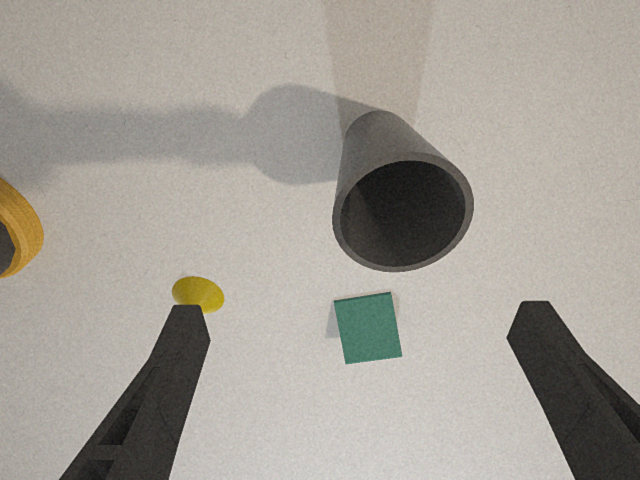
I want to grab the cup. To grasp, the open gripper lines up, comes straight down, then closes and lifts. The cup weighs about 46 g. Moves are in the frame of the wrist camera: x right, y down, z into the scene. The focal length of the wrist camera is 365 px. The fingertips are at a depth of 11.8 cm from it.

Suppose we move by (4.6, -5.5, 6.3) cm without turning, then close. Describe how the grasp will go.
A finger hits the cup on the way in.

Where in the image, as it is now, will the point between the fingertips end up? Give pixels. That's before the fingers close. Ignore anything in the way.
(437, 182)

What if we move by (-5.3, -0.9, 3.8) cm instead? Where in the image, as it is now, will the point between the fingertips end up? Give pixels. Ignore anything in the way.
(225, 281)

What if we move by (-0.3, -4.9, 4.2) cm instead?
(341, 189)

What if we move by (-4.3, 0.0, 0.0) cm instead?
(224, 321)

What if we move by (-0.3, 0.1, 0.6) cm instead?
(348, 321)

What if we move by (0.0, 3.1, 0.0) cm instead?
(358, 416)

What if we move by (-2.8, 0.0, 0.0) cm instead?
(270, 321)

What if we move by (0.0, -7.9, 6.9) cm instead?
(344, 137)

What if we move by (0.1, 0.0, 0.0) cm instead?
(361, 321)
